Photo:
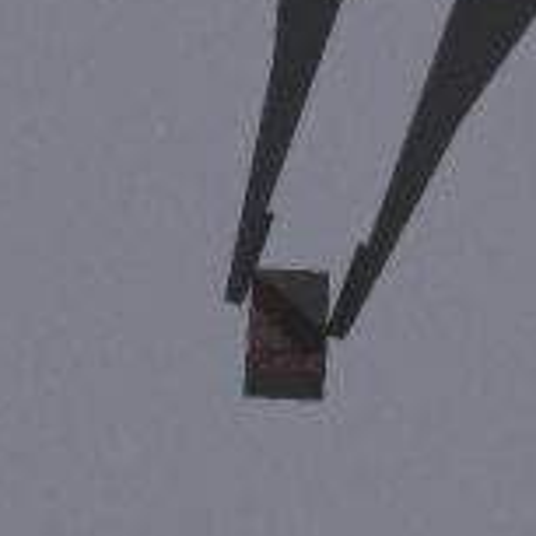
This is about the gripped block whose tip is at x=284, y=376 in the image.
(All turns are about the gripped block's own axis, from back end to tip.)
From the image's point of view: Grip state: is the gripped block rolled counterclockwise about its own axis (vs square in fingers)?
Yes
